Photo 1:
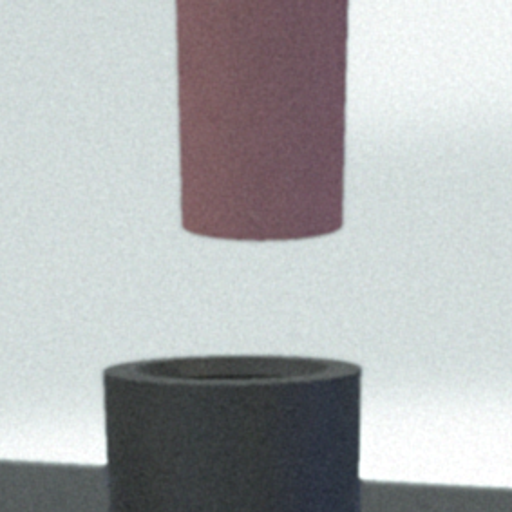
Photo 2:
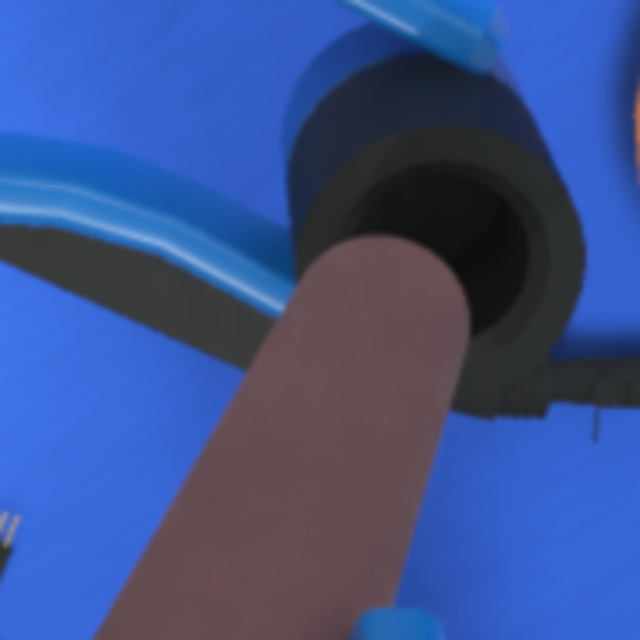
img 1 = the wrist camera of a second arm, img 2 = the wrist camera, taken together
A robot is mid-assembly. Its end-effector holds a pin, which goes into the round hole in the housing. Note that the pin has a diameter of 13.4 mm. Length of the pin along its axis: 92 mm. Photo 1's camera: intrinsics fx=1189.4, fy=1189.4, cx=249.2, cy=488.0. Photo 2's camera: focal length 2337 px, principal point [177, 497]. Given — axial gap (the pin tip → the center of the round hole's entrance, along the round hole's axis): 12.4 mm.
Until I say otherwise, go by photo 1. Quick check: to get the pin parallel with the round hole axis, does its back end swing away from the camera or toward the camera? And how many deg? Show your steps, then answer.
If it were straight, the pin would be seen about 90° from end-on
It's seen about 79° from end-on
Its back end leans 90 - 79 = 11° toward the camera, so its tip points away from the camera
So: Away, 11°

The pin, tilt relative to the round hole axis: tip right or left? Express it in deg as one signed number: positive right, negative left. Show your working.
Tip at [262, 224]
10 mm back along its center line: [262, 97]
If it were straight, that would be at [261, 98]
The difference has a component of 0.7 px right
At about 12.49 px/mm, that's 0.7 / 12.49 = 0.1 mm
Its back end leans asin(0.1 / 10) = 1° that way, so its tip points left
So: -1

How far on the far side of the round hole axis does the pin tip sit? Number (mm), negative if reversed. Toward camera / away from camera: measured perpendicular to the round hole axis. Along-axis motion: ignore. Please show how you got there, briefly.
Photo 1: tip at [262, 224], round hole at [232, 367]
Photo 2: tip at [379, 324], round hole at [440, 266]
Let g be the gap along the axis, d the offset away from photo 1's camera, and s the offset to the right in photo 1
s ≈ 2.7 mm
In photo 1 it looks 11.7 mm out along the axis: 0.99 g + 0.11 d = 11.7
In photo 2 it looks -5.5 mm across the axis (right is positive): 0.73 d - 0.68 s = -5.5
Solving: g = 12.4 mm, d = -5.0 mm
So: -5.0
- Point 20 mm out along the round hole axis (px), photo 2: [465, 358]
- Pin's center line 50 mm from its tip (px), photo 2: [275, 567]
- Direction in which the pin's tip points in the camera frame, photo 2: [0.19, -0.33, 0.92]
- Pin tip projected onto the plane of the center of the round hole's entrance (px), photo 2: [368, 269]
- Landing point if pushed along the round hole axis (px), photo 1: [263, 374]
